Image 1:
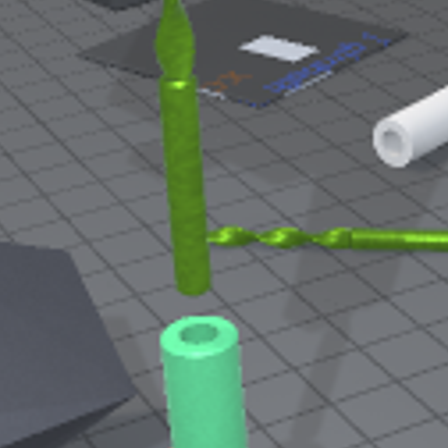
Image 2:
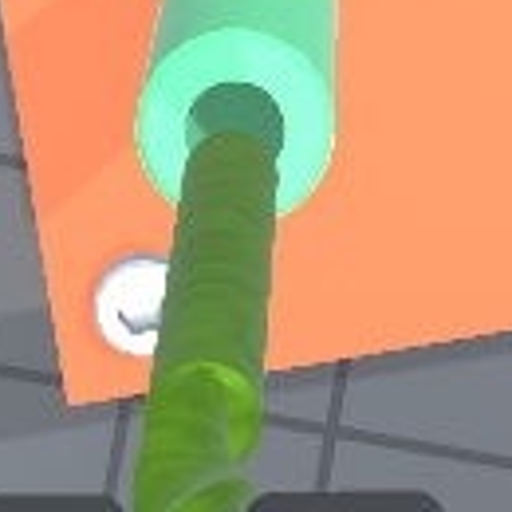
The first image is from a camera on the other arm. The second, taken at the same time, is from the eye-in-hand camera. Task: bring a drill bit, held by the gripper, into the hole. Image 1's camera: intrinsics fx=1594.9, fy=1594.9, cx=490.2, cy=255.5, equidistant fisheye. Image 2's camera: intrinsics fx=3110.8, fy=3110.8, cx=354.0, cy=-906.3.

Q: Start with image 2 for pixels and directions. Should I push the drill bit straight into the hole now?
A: Yes. It's lined up and straight, so guide it straight in.
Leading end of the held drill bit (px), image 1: (194, 289)
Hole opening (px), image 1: (198, 333)
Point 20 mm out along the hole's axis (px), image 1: (185, 184)
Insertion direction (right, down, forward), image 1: [-0.01, 0.88, 0.47]
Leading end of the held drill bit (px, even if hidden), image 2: (231, 175)
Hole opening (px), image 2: (234, 131)
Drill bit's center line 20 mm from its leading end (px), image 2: (210, 348)
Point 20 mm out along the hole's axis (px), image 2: (216, 289)
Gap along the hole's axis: 6.2 mm
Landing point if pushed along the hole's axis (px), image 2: (236, 131)
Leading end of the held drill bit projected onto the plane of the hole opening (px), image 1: (198, 333)
